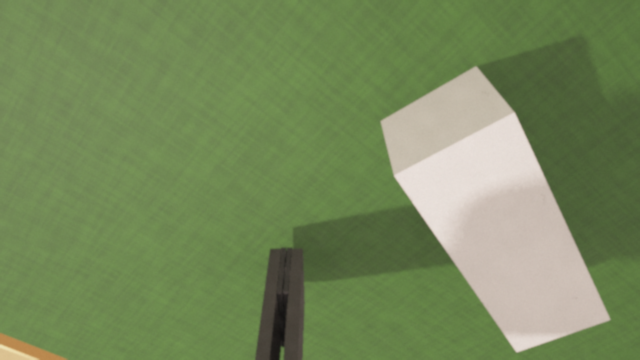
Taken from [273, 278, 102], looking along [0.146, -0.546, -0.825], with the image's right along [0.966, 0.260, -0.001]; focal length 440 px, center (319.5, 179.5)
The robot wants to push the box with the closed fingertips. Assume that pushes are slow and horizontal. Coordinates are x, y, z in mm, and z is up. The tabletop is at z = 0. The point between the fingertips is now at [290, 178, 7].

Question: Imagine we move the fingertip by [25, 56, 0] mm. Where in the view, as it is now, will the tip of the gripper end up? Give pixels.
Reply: [437, 140]

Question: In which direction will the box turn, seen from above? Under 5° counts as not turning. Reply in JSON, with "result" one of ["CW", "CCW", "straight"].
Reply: {"result": "CW"}
